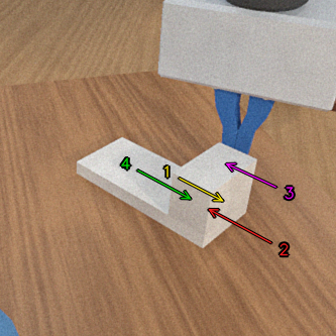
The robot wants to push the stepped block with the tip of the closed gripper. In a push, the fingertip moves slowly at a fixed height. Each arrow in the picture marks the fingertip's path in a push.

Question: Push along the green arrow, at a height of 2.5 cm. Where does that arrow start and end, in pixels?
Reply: From [137, 170] to [190, 198]

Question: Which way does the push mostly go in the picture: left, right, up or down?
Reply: right

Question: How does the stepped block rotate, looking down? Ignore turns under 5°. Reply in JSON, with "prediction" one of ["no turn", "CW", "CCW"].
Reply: {"prediction": "CCW"}
